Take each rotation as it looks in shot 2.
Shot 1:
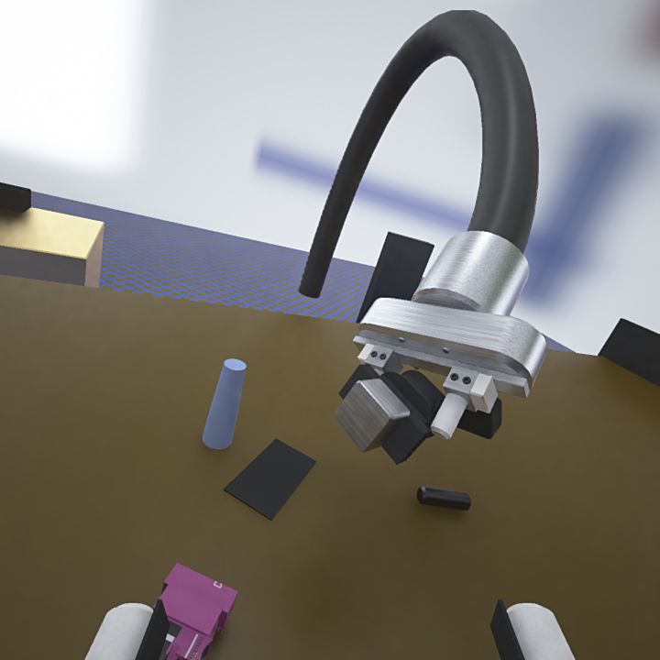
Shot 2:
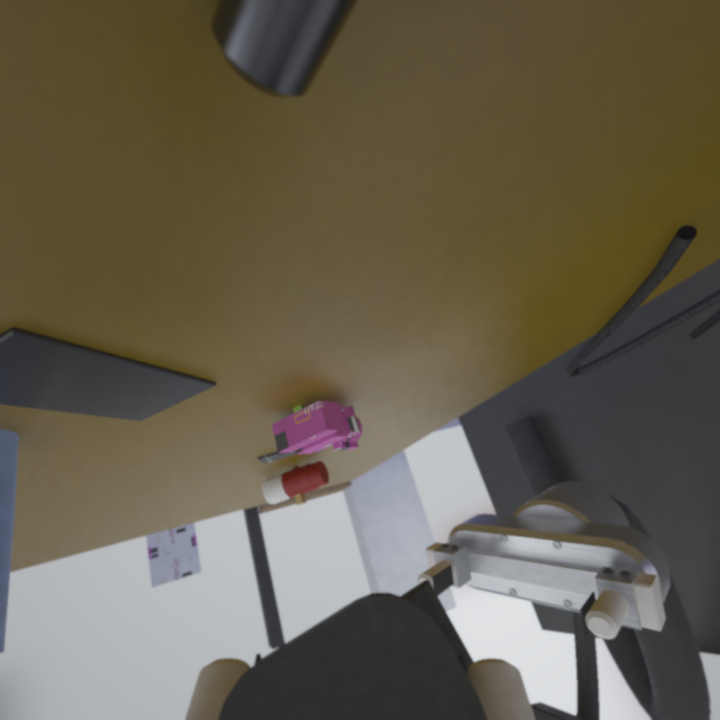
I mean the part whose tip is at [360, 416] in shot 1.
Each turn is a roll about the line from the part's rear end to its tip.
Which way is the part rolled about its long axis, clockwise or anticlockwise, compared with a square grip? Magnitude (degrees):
Anticlockwise, 29°
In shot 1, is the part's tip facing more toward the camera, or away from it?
Toward
